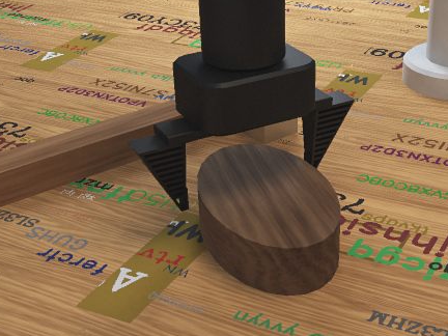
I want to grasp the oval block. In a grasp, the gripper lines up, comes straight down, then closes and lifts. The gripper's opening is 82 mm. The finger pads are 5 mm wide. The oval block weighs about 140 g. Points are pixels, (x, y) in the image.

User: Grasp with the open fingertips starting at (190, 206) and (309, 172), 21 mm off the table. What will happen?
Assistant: It's held firmly, and lifts cleanly.
